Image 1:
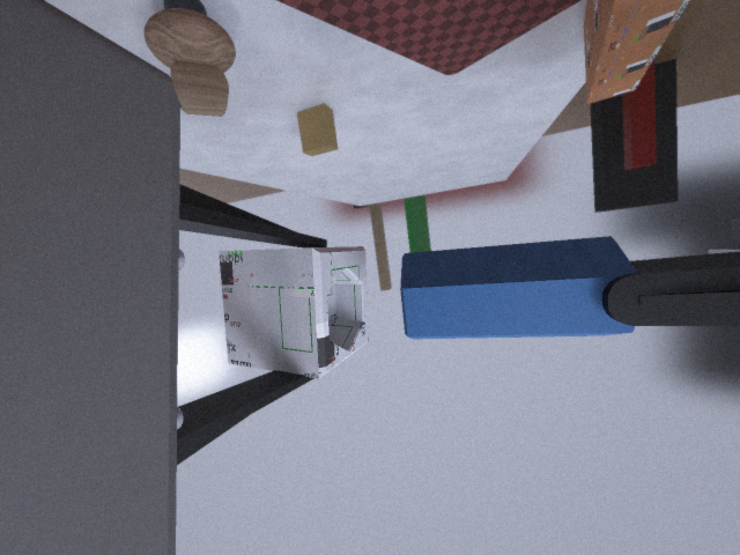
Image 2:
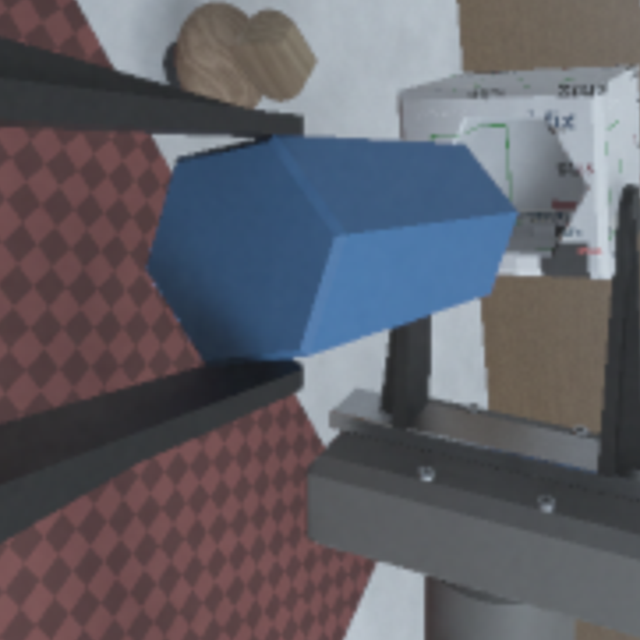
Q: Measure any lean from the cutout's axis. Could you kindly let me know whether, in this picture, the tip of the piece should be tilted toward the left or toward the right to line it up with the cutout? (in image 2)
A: The tip should be tilted toward the left.

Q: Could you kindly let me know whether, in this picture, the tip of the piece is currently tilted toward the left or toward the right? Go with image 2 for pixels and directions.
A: The tip is tilted toward the right.

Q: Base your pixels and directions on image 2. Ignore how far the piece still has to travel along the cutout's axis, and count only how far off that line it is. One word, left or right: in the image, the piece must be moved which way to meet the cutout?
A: right

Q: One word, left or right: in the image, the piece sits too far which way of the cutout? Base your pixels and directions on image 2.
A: left

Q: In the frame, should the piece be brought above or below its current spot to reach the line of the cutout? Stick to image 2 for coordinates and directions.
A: Above

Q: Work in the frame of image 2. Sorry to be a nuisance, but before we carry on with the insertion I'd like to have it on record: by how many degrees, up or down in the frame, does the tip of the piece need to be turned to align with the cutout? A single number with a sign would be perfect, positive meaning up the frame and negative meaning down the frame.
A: +10.4°

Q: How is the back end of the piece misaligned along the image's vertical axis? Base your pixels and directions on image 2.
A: Tilted up

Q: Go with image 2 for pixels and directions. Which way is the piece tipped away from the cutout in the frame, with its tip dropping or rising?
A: dropping

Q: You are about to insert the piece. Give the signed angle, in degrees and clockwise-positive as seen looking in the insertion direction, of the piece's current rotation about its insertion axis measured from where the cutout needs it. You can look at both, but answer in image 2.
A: -10.5°

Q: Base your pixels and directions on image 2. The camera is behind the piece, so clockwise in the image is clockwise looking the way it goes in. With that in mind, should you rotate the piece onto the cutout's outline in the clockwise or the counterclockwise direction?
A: Rotate it in the clockwise direction.

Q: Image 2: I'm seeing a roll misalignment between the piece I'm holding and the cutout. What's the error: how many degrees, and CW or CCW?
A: 10.5° CCW
